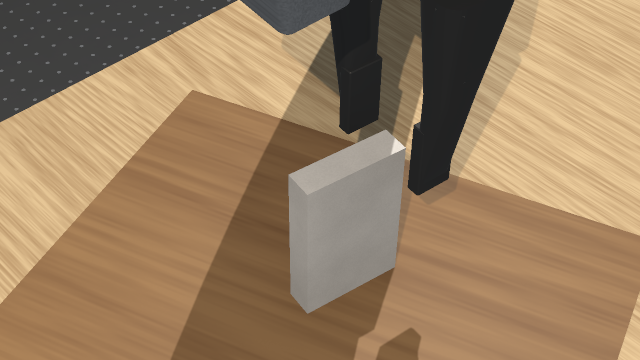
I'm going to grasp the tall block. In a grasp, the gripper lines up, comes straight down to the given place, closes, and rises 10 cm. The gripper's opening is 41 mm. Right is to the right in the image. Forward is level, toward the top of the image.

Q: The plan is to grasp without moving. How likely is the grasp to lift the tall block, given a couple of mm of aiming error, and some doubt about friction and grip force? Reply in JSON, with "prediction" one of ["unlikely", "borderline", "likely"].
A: {"prediction": "likely"}
